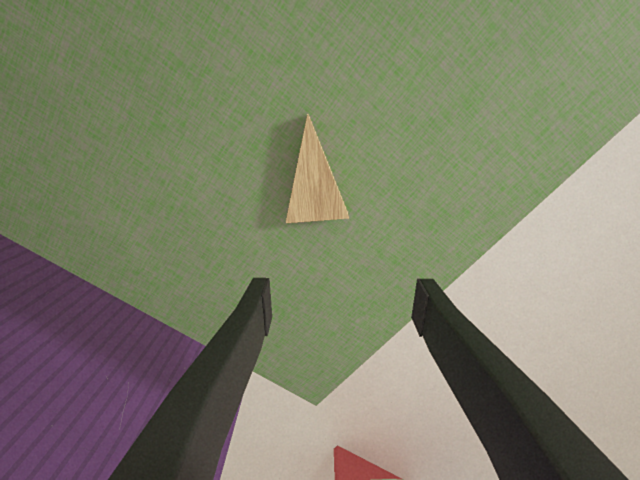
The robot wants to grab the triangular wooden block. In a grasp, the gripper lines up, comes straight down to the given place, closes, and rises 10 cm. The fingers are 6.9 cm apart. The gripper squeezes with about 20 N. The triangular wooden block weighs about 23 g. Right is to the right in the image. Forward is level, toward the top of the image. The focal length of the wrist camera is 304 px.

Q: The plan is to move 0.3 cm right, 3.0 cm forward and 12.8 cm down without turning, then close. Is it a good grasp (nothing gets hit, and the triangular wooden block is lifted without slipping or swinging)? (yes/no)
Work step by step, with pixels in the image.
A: Open fingertips: [295, 180] and [378, 180]
Their height above the table: 1.1 cm
Way in: a finger hits the triangular wooden block at [294, 194].
Answer: no

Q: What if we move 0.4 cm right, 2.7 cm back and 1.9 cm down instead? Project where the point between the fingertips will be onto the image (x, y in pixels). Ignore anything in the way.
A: [346, 318]

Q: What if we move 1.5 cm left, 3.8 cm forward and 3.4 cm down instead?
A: [312, 201]
